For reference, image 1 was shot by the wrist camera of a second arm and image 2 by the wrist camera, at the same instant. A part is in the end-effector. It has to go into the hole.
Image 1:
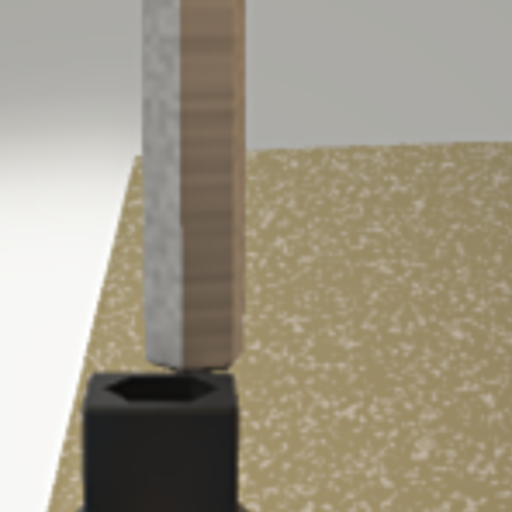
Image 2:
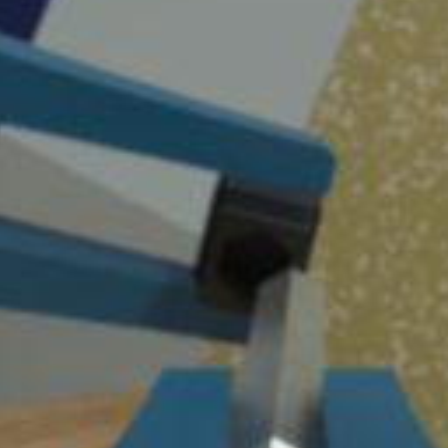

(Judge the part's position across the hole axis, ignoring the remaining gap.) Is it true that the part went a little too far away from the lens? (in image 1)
Yes

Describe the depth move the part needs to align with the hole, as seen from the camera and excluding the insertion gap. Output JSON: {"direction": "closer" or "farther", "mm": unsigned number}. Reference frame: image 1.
{"direction": "closer", "mm": 5.4}

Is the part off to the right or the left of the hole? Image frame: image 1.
It's off to the right.

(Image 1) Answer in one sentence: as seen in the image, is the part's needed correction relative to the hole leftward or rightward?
Its needed correction is leftward.

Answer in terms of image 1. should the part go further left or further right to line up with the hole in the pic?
further left
